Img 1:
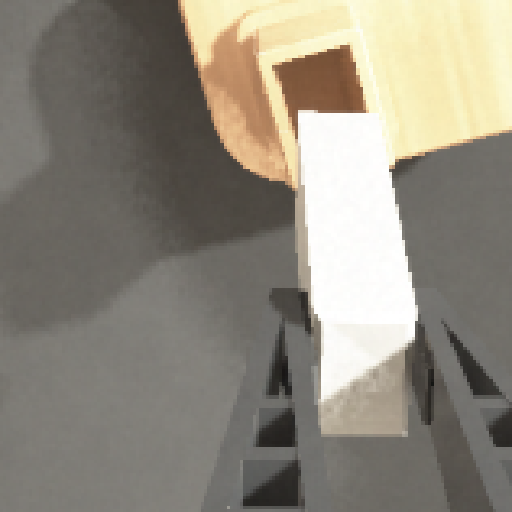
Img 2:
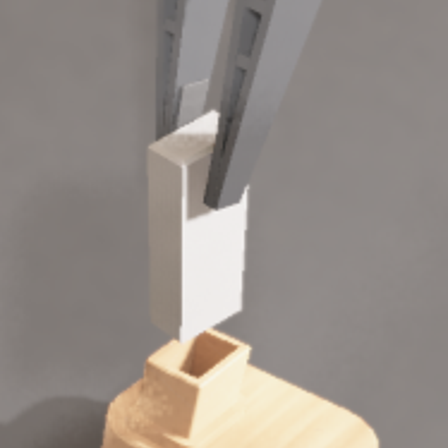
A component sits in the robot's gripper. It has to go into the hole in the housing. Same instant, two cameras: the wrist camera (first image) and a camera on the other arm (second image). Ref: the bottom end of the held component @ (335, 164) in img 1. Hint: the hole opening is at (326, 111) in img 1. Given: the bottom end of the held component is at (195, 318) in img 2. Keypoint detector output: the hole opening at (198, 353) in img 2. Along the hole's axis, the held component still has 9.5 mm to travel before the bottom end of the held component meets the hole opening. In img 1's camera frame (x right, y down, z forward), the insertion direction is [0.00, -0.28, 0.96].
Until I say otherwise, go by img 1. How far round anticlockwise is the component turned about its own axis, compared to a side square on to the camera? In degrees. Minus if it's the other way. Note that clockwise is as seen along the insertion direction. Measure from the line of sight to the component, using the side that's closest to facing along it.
-8.1
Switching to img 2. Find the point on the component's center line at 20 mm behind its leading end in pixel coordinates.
(196, 231)
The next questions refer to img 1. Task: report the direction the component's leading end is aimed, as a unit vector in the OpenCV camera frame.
[0.01, -0.46, 0.89]
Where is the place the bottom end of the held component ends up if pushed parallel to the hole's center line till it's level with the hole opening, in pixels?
(329, 138)
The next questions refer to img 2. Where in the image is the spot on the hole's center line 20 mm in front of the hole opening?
(217, 264)
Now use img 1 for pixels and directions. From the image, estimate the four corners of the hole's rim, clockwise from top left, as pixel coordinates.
(271, 64), (350, 43), (380, 158), (302, 178)
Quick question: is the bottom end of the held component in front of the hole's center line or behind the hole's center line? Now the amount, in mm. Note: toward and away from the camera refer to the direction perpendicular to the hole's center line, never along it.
3 mm behind
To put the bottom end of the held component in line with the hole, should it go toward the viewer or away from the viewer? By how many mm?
3 mm toward
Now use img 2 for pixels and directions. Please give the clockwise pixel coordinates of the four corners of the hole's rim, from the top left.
(156, 359), (198, 327), (240, 346), (198, 379)
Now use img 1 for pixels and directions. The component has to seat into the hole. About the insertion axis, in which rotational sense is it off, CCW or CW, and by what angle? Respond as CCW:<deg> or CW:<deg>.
CW:15.5
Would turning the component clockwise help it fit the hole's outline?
No.
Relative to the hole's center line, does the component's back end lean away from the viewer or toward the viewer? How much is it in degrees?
10.5 degrees away
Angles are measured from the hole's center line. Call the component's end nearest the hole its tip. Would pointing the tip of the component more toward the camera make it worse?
Yes
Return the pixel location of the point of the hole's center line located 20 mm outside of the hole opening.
(340, 165)
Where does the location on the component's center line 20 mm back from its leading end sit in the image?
(347, 261)
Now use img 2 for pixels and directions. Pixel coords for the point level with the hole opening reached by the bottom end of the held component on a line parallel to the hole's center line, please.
(186, 359)
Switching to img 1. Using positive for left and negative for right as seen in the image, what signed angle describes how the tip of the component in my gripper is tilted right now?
-3.5°
